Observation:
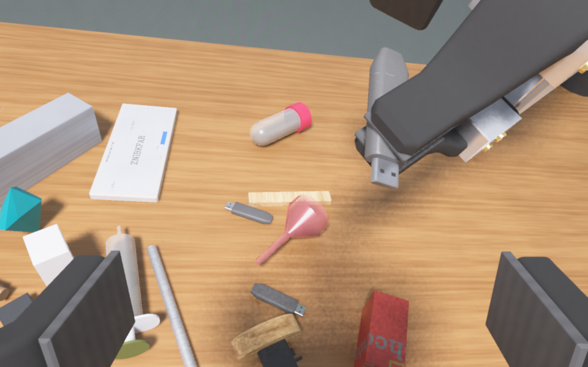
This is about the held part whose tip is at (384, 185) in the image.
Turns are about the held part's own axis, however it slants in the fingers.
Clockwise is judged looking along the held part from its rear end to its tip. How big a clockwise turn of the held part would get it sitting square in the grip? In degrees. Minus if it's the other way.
19
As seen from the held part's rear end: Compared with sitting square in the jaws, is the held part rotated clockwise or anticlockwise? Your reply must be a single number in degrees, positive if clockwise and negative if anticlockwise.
-19
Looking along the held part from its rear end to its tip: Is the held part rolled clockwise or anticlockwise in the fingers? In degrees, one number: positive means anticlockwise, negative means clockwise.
19
